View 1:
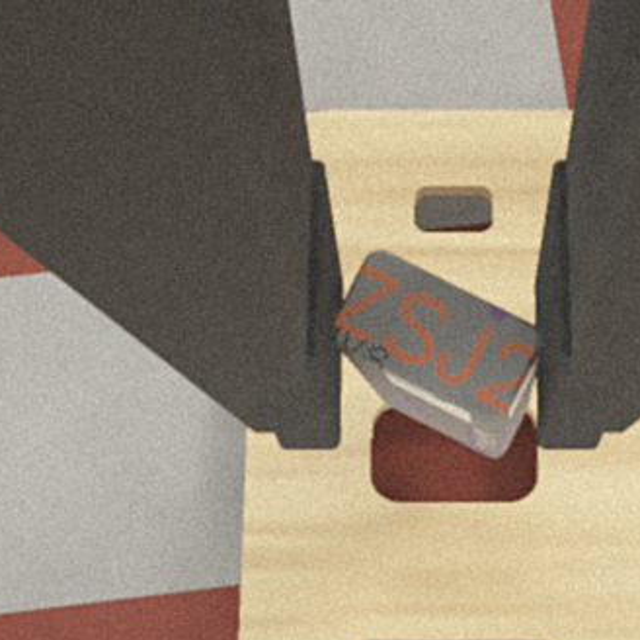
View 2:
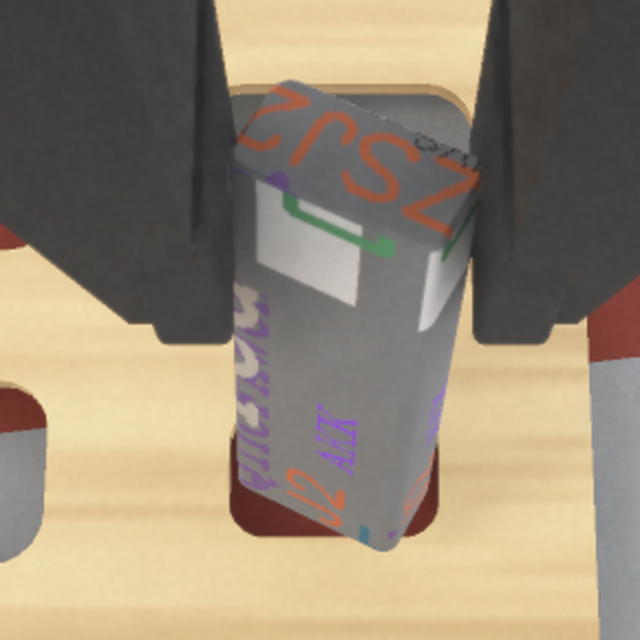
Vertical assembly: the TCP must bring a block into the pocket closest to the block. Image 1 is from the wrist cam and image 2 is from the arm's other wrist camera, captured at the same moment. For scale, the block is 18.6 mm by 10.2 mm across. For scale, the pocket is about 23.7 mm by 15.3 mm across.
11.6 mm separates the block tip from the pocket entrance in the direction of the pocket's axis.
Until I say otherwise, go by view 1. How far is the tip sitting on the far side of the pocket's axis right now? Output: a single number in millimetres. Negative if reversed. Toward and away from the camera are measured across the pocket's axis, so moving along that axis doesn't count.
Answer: +3.9
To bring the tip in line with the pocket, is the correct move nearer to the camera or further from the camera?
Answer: Nearer
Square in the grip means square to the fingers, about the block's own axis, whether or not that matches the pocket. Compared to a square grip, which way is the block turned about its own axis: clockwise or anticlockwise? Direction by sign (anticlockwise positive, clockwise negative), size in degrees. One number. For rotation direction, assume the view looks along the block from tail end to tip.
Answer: -27.2
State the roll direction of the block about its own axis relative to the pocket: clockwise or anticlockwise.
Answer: Clockwise
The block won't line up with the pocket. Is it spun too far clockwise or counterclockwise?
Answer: It's spun 27.5° too far clockwise.
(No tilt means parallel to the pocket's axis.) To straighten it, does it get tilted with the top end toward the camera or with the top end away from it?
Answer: Top away
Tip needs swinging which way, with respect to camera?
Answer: Toward the camera.
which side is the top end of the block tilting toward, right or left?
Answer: left
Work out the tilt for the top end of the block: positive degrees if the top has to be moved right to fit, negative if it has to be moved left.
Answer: +2.0°
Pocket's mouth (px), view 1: [454, 450]
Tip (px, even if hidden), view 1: [454, 396]
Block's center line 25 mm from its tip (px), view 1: [447, 374]
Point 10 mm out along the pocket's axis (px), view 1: [455, 428]
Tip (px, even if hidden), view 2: [332, 482]
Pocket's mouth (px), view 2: [333, 471]
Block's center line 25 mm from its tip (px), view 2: [342, 361]
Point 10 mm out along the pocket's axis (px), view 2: [332, 450]
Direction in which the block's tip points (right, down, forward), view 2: [-0.04, 0.49, 0.87]
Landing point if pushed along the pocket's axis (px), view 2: [334, 505]
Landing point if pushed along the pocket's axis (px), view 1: [454, 424]
